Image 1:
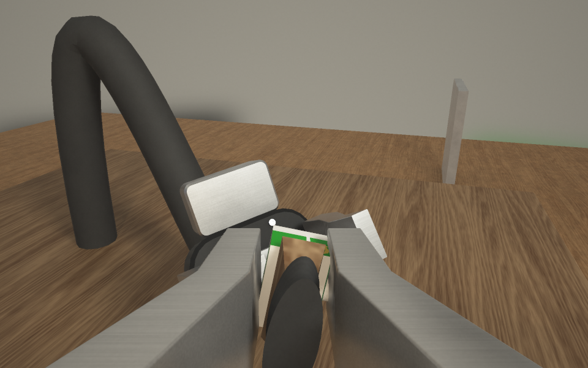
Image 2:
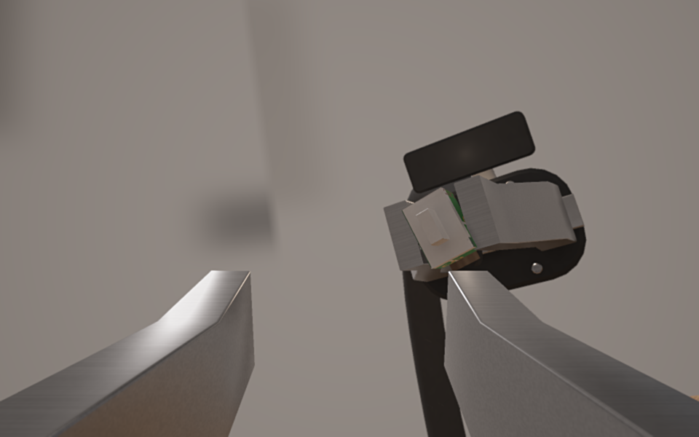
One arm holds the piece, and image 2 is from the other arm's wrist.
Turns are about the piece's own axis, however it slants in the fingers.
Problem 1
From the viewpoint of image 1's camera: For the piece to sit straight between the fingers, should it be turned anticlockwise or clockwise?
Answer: anticlockwise

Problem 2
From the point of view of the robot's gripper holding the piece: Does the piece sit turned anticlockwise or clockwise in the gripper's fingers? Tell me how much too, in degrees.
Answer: clockwise, 12°

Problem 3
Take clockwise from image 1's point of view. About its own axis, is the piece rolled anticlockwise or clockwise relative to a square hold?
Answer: clockwise

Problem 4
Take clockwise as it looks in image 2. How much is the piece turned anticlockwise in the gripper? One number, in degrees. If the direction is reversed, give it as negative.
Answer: +12

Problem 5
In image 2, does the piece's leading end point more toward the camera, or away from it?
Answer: toward
